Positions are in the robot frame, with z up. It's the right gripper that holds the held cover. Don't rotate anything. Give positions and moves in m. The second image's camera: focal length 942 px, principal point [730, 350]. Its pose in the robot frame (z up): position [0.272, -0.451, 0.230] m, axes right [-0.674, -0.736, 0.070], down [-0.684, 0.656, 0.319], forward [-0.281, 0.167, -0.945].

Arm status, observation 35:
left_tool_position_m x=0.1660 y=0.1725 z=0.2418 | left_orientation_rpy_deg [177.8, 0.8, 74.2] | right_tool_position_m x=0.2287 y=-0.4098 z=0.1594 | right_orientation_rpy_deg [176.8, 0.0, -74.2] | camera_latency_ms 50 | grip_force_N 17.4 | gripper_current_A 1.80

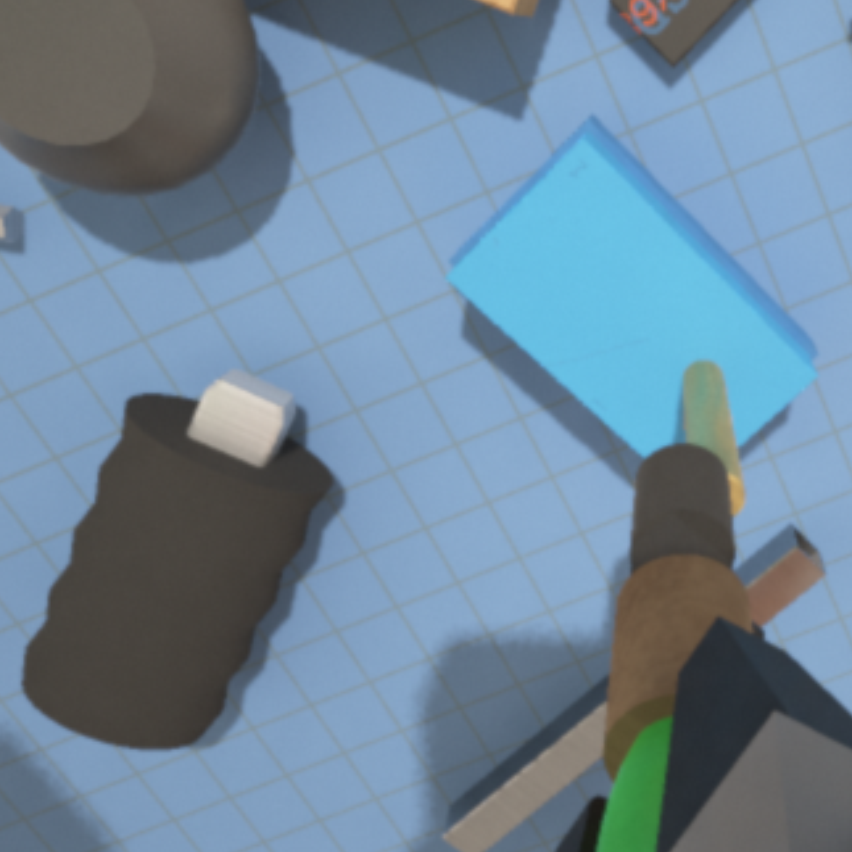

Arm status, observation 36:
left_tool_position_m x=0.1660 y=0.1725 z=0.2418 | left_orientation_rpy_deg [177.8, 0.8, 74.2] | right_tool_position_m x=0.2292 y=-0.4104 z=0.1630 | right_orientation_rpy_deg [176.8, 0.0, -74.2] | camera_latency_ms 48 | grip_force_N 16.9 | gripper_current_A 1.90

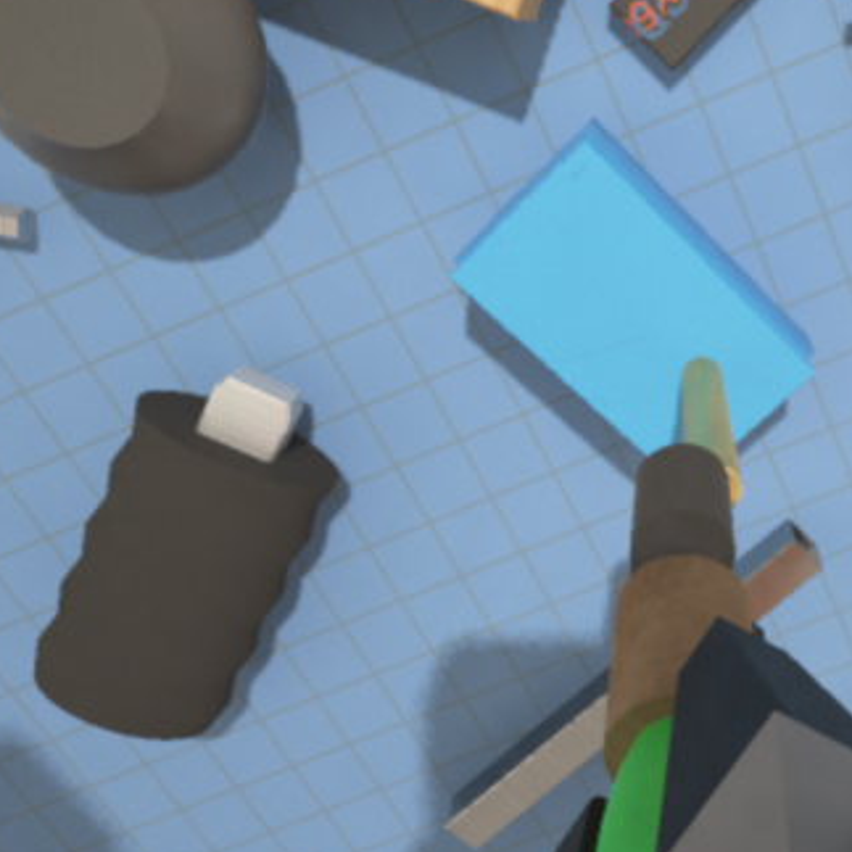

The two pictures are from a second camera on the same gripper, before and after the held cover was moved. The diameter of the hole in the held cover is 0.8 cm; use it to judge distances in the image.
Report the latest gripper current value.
1.90 A
